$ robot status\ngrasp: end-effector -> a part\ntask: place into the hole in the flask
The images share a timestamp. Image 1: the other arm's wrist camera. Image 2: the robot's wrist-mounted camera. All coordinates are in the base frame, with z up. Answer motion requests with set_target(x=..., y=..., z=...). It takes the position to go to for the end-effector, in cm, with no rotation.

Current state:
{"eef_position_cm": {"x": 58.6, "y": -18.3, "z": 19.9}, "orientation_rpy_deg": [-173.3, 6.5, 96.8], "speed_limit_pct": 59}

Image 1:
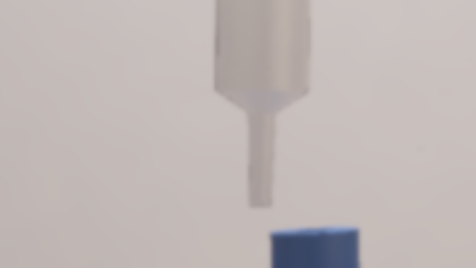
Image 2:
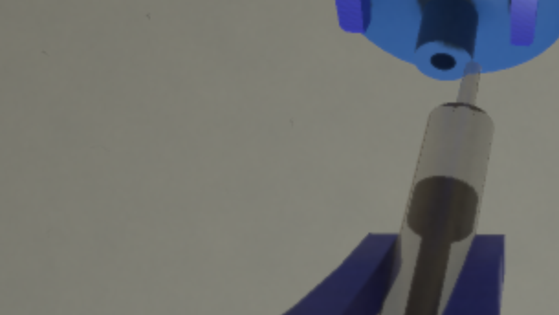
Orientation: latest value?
[-173.3, 6.5, 96.8]
